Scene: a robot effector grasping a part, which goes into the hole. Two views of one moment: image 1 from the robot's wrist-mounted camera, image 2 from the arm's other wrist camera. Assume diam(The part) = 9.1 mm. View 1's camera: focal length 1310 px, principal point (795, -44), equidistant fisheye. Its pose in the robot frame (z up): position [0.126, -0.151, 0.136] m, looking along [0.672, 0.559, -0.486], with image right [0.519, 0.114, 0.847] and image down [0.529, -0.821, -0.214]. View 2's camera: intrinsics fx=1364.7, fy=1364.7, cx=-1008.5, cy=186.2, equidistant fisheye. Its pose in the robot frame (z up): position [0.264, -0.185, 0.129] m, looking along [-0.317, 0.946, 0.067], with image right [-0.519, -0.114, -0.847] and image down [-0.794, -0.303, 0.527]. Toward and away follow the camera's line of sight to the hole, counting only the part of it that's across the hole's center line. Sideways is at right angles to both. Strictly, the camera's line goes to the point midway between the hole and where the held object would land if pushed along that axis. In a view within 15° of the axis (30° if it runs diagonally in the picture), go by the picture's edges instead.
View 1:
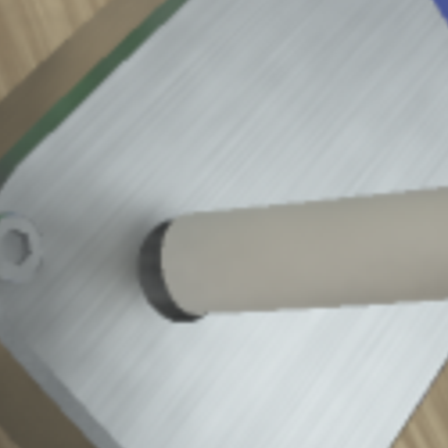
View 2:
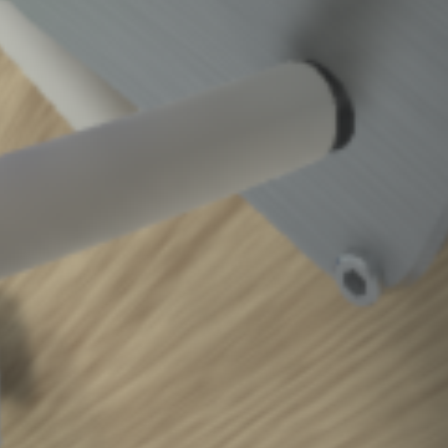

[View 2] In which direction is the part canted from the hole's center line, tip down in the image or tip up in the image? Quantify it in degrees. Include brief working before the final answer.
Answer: Tip at (301, 111)
30 mm back along its center line: (83, 189)
If it were straight, that would be at (118, 303)
The difference has a component of 104.6 px up in the image
At about 12.0 px/mm, that's 104.6 / 12.0 = 8.7 mm
Its tail end leans asin(8.7 / 30) = 17° that way, so its tip points down in the image
So: down, 17°
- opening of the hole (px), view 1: (181, 271)
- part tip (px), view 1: (193, 263)
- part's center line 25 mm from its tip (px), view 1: (433, 244)
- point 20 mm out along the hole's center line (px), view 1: (312, 259)
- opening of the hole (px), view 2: (315, 105)
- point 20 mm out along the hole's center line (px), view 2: (203, 228)
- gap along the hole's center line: 1.6 mm
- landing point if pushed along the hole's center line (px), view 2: (310, 102)
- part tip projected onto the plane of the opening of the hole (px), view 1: (184, 264)
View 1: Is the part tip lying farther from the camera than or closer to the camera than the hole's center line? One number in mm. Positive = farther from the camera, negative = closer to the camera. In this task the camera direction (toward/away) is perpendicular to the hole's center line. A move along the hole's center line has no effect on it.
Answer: 0.4
